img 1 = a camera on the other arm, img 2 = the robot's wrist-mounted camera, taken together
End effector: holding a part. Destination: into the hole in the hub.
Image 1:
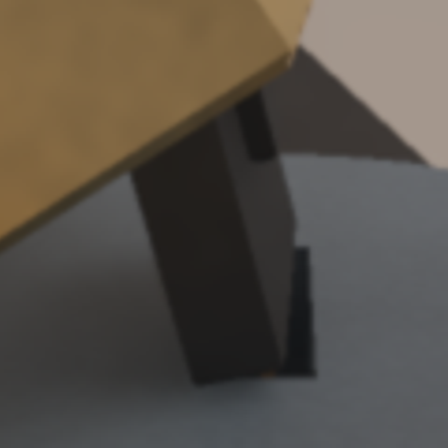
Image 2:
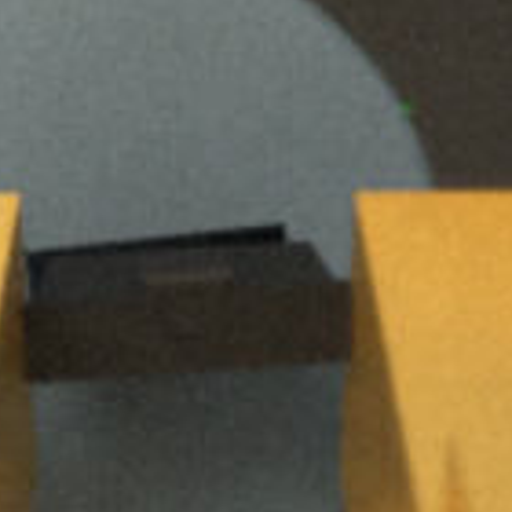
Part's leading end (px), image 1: (251, 299)
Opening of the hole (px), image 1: (268, 305)
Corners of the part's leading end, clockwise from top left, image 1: (224, 240), (298, 224), (285, 372), (194, 390)
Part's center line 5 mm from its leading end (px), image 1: (228, 214)
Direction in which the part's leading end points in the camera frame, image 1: [0.22, 0.90, 0.39]
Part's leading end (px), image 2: (182, 278)
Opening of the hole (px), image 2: (158, 269)
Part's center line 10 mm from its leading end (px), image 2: (186, 306)
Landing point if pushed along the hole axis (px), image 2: (182, 279)
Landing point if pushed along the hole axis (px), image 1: (251, 317)

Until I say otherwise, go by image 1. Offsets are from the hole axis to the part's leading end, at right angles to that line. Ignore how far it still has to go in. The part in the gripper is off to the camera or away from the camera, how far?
To the camera, 2 mm.

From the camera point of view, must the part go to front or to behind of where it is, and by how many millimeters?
To behind, 2 mm

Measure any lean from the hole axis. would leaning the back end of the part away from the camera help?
yes

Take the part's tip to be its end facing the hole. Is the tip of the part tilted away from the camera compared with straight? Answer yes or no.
yes

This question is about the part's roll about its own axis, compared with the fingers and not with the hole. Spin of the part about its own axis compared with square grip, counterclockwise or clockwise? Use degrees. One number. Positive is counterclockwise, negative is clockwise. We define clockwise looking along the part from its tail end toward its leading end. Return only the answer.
3

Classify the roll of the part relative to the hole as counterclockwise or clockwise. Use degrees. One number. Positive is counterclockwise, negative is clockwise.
-3
